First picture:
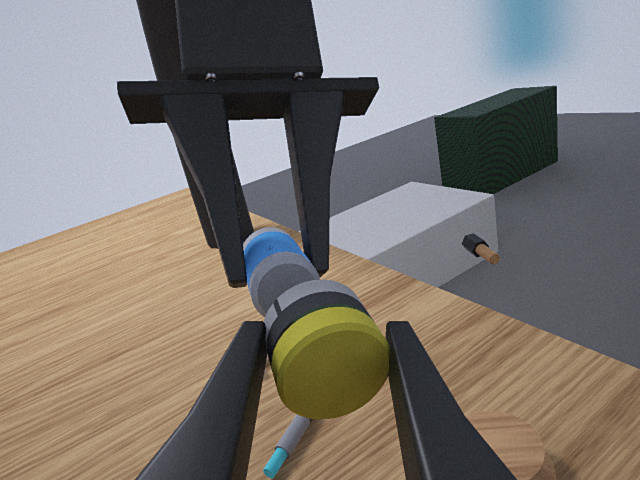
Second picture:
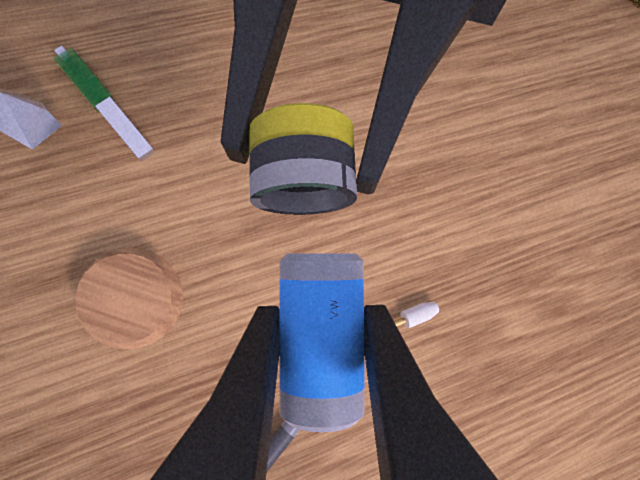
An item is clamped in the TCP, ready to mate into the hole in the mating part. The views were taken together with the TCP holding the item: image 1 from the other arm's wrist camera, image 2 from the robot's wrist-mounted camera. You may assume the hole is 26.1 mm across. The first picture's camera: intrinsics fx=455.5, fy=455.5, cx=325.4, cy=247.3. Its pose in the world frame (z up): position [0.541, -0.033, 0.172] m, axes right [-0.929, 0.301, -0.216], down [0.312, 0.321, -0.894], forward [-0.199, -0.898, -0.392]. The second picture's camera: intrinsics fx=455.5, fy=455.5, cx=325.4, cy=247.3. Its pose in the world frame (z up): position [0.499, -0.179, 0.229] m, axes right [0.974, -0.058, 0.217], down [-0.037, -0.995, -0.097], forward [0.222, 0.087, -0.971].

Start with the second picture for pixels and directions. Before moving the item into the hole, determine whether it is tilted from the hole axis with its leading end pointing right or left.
right
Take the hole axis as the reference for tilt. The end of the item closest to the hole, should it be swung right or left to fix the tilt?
It should be swung left.
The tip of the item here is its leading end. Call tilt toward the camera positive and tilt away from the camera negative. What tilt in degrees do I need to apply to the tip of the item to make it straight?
-10.1°
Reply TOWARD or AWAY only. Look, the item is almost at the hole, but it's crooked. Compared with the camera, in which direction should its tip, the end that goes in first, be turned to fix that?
AWAY
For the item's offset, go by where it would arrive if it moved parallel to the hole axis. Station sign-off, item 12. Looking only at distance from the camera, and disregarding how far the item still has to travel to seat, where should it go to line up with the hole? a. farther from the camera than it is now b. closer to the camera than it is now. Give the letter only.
a
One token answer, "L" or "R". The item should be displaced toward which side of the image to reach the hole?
L
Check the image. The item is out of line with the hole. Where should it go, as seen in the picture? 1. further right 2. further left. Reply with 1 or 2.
2
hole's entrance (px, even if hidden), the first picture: (314, 325)
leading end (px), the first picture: (287, 292)
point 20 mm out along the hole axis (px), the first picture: (299, 292)
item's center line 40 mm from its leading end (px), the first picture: (271, 258)
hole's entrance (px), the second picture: (303, 200)
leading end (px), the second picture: (321, 253)
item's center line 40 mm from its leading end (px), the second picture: (321, 393)
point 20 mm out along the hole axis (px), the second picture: (305, 266)
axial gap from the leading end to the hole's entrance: 17 mm
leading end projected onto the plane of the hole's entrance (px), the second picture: (319, 197)
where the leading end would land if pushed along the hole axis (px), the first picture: (299, 320)
